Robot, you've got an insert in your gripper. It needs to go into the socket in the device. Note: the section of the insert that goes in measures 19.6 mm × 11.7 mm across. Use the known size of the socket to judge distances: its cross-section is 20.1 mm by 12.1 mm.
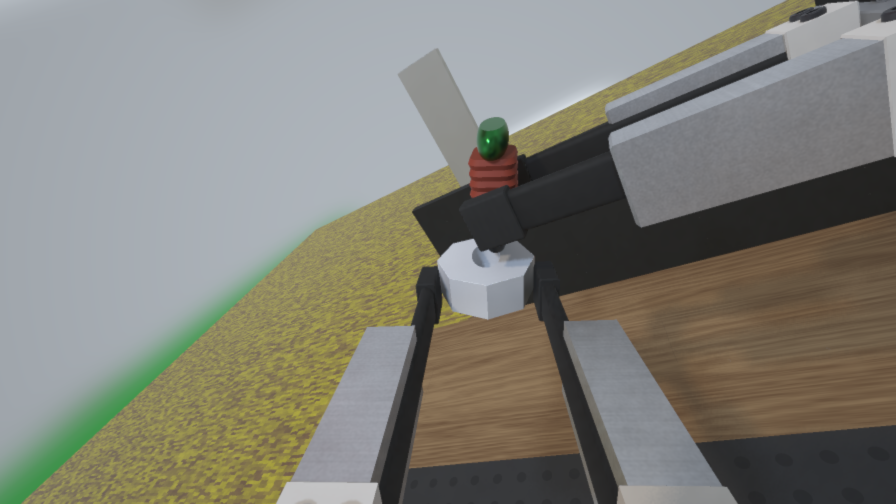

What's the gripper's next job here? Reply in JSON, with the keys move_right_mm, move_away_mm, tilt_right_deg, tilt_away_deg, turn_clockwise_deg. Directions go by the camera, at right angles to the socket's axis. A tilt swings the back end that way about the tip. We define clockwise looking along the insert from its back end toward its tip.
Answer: {"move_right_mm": -4.7, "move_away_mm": -3.9, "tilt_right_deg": 0, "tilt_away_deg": 0, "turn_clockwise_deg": -7}
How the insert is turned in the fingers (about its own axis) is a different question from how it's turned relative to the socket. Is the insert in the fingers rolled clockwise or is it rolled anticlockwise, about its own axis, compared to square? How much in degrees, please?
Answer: 7 deg anticlockwise
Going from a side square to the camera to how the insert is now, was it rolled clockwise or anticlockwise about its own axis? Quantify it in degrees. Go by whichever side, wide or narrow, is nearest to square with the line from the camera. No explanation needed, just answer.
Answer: 5 deg clockwise
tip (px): (496, 246)
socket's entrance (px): (485, 255)
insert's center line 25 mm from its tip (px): (494, 191)
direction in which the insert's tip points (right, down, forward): [0.09, 0.87, 0.48]
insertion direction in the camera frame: [0.09, 0.87, 0.48]
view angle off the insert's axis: 61 deg
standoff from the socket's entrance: 2.2 mm
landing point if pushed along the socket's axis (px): (496, 250)
